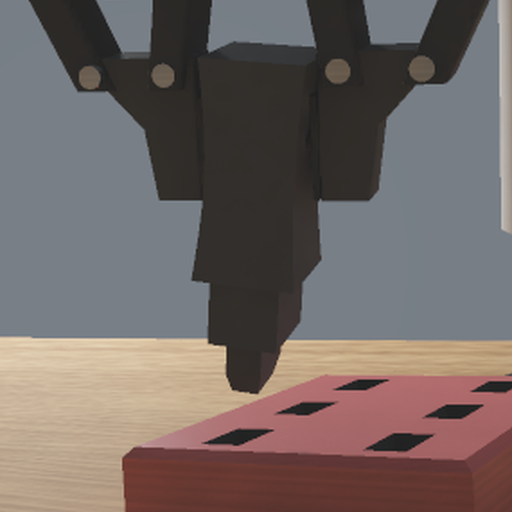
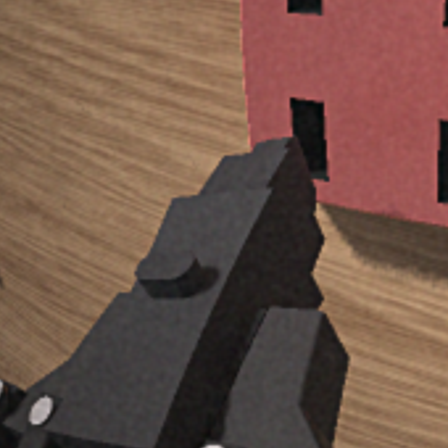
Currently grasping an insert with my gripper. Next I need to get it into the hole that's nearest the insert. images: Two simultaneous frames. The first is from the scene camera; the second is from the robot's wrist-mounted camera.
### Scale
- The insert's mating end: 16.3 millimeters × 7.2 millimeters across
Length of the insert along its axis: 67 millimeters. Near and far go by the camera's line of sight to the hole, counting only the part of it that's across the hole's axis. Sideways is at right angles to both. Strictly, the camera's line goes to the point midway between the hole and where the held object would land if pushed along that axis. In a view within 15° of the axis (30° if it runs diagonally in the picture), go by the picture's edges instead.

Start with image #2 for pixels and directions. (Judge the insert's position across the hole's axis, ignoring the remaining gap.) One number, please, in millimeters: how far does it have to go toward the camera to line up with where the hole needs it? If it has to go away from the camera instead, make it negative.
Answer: -3 mm
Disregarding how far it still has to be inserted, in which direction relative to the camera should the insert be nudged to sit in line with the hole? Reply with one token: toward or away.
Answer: away
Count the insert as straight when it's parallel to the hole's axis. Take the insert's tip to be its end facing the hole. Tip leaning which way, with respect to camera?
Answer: Away from the camera.
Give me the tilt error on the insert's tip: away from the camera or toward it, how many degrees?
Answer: Away from the camera, 3°
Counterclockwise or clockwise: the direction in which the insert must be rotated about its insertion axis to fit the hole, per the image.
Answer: clockwise
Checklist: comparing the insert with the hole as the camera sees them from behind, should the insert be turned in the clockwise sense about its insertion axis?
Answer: Yes
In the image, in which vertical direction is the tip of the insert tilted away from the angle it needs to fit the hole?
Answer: Up
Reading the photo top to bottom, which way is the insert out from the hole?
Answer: Toward the bottom
